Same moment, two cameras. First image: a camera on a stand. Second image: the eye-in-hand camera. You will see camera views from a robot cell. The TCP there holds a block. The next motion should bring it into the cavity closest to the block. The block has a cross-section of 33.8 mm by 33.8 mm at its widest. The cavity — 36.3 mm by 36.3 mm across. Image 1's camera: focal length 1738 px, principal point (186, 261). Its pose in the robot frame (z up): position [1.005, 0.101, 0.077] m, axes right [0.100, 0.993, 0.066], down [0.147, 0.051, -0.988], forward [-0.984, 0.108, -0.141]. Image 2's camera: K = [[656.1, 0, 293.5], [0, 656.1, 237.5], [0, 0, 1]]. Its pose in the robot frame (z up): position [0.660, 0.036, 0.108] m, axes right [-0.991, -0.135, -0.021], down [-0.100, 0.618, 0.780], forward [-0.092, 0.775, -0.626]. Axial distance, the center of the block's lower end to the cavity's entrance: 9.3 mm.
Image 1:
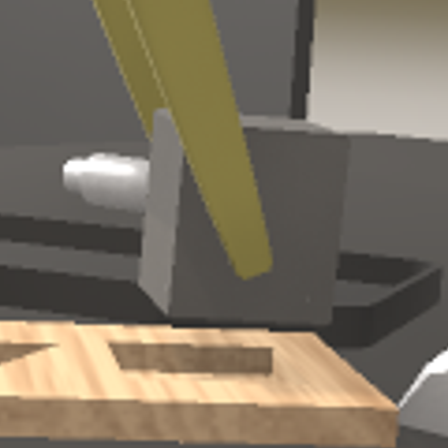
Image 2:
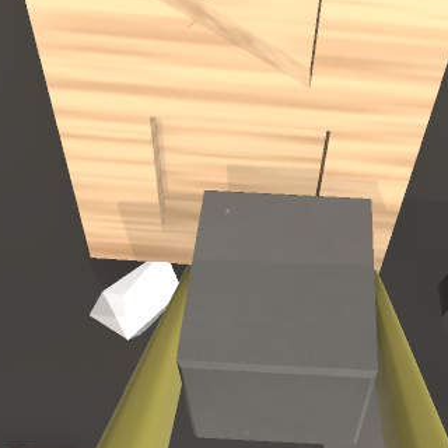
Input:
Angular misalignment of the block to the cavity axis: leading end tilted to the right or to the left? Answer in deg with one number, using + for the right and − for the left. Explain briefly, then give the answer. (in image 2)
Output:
Leading end at (286, 241)
30 mm back along its center line: (278, 364)
If it were straight, that would be at (281, 362)
The difference has a component of 3.1 px to the left
At about 5.13 px/mm, that's 3.1 / 5.13 = 0.6 mm
Its tail end leans asin(0.6 / 30) = 1° that way, so its leading end points to the right
=> 1

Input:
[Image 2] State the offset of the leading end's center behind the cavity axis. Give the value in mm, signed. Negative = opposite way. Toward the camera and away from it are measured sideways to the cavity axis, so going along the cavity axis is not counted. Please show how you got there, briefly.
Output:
Image 2: leading end at (286, 241), cavity at (238, 185)
Image 1: leading end at (230, 308), cavity at (203, 361)
Let g be the gap along the axis, d the offset away from image 2's camera, and s the offset to the right in image 2
s ≈ 11.4 mm
In image 2 it looks 11.2 mm out along the axis: 0.73 g + 0.68 d - 0.04 s = 11.2
In image 1 it looks 4.9 mm across the axis (right is positive): 0.98 d - 0.18 s = 4.9
Solving: g = 9.4 mm, d = 7.1 mm
=> 7.1

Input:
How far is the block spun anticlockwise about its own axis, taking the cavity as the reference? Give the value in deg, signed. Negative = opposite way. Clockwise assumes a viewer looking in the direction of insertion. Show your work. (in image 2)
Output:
Across its leading end, its midline runs from (214, 237) to (357, 245)
Matched to the cavity, that would run from (214, 235) to (357, 247)
So it's rolled about 3° anticlockwise
=> 3

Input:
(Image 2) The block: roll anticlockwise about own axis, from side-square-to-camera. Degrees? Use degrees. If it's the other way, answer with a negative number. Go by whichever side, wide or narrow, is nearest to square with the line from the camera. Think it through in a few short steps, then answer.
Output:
Across its leading end, its midline runs from (214, 237) to (357, 245)
Square to the camera, that would run from (214, 237) to (357, 246)
So it's rolled about 1° anticlockwise
=> 1

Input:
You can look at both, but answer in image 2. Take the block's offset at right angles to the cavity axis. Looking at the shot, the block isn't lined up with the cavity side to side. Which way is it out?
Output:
Right

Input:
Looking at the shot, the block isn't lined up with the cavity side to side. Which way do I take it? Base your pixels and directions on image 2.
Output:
Left
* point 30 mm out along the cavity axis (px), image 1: (213, 215)
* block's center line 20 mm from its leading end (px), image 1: (240, 214)
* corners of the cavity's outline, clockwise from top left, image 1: (106, 341), (273, 347), (309, 384), (125, 377)
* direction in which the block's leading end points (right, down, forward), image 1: [-0.09, 0.98, 0.16]
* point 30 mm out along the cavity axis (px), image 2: (227, 298)
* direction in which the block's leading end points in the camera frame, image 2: [0.04, -0.79, 0.61]
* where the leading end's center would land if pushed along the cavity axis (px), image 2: (287, 210)
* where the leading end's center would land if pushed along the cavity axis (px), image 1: (227, 351)

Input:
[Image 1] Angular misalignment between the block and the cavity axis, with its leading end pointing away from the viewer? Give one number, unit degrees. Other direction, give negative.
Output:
1

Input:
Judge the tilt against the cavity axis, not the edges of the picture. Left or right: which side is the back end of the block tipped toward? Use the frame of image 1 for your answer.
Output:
Right

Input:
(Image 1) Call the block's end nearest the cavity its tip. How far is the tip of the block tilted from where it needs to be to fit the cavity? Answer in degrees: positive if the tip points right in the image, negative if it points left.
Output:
-2°
